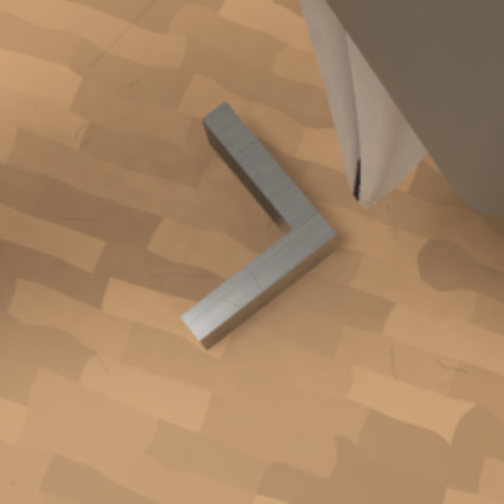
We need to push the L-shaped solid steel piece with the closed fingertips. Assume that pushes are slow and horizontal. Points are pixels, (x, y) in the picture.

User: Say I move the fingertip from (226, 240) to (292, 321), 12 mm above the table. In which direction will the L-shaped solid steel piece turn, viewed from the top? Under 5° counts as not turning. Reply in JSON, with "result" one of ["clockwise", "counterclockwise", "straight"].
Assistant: {"result": "counterclockwise"}
